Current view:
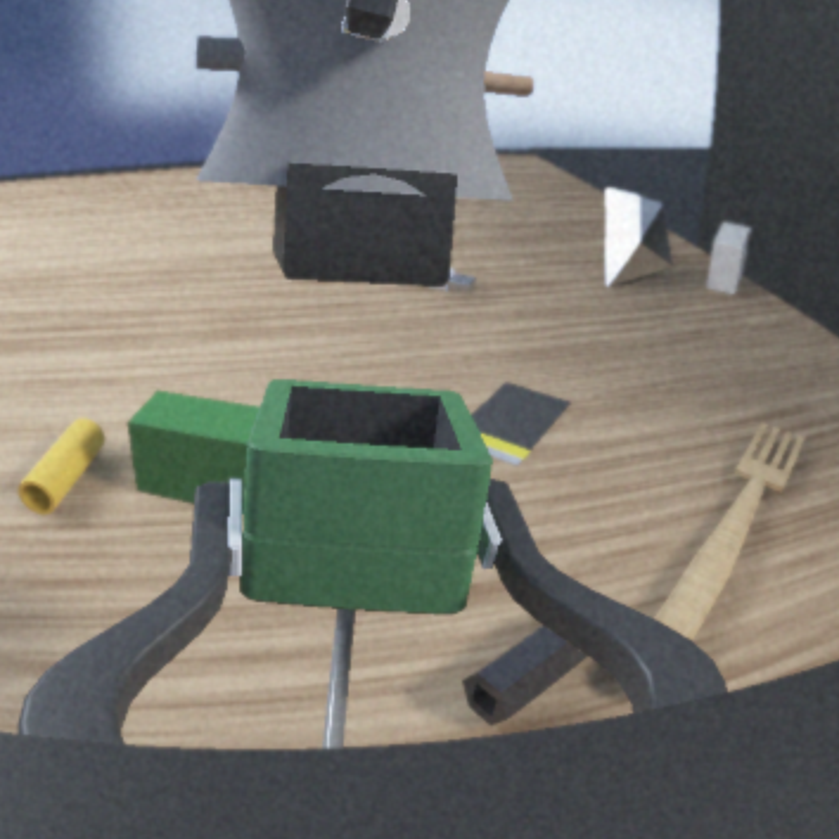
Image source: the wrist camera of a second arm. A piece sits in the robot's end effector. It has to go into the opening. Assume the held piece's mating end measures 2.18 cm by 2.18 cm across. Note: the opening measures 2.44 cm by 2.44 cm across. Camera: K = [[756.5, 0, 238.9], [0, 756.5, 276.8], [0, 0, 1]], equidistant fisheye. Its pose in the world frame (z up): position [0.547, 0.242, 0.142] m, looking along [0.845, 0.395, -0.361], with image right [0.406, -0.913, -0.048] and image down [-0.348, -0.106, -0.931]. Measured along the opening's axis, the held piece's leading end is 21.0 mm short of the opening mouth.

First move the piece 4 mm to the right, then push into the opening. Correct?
Not yet. Twist the piece 9° clockwise, as seen from its rear end. Then make that move, and guide it straight in.

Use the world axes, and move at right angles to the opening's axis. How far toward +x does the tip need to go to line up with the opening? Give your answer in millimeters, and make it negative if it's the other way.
1

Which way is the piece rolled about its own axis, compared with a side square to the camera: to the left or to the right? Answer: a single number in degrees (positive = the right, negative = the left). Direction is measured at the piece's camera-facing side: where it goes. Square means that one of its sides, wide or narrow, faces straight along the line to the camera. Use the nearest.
10

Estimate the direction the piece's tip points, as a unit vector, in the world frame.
[-0.23, 0.00, -0.97]

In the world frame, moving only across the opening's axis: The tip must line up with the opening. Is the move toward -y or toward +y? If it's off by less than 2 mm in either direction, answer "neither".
-y

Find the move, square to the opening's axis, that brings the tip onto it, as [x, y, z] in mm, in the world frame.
[0.9, -3.8, -0.2]

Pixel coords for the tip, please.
x=353, y=271

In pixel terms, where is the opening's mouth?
x=368, y=415

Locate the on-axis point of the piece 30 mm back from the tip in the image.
x=365, y=59

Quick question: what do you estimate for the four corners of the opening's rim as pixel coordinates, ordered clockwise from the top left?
x=291, y=385, x=440, y=395, x=462, y=450, x=278, y=437

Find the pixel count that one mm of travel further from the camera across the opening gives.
2.2

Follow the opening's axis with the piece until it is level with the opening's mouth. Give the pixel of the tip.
x=341, y=413

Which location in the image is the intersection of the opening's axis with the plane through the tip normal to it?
x=380, y=273
